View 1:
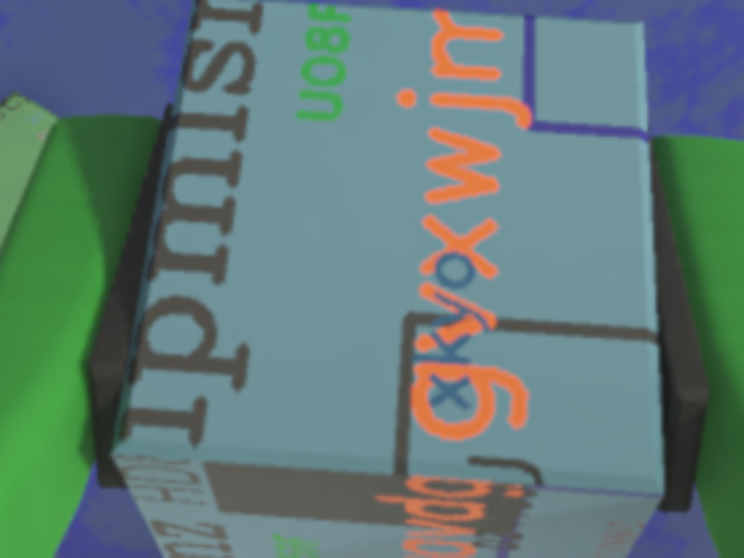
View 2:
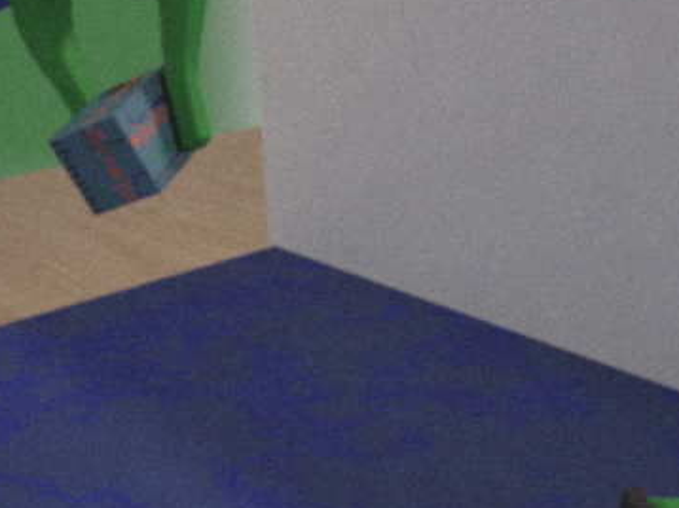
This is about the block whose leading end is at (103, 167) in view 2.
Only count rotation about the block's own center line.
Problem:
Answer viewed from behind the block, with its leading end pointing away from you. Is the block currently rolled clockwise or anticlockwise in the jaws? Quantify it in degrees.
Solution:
2° clockwise

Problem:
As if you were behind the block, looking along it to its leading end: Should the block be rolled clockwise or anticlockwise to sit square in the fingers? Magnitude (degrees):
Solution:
2° anticlockwise
